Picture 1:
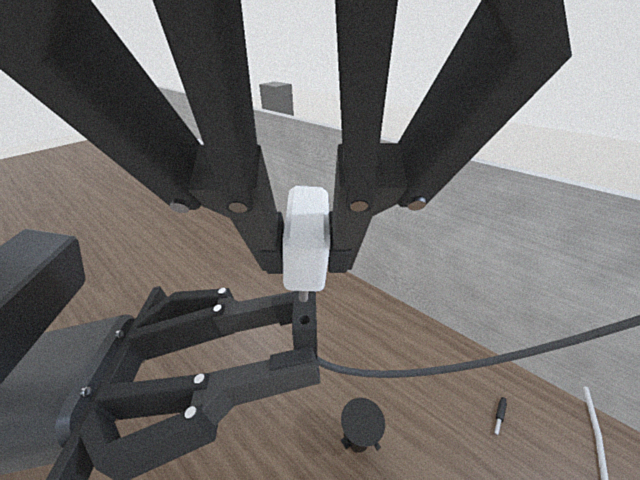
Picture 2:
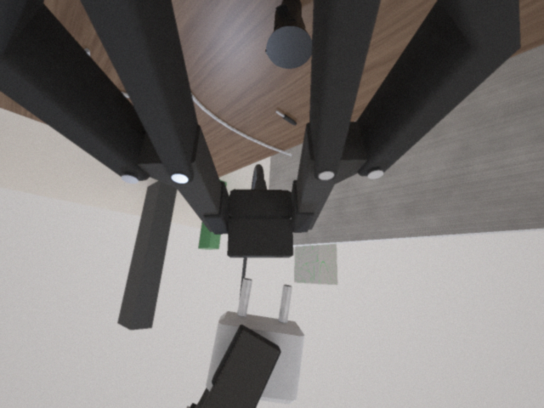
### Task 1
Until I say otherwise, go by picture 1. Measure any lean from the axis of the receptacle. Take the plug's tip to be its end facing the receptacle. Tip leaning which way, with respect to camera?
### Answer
Away from the camera.
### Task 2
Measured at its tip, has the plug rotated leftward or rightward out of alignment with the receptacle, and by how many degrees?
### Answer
Leftward, 3.8°
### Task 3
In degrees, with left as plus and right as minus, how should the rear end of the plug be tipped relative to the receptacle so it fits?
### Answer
+3.8°
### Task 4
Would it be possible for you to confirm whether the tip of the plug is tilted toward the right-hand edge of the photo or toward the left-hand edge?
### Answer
It is tilted toward the left-hand edge.
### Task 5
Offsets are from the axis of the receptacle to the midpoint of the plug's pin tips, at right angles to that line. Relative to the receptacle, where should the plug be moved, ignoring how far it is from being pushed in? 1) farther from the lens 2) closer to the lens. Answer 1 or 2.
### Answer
2
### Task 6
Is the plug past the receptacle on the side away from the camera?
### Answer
Yes
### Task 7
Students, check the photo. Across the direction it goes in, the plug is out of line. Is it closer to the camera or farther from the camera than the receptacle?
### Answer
Farther
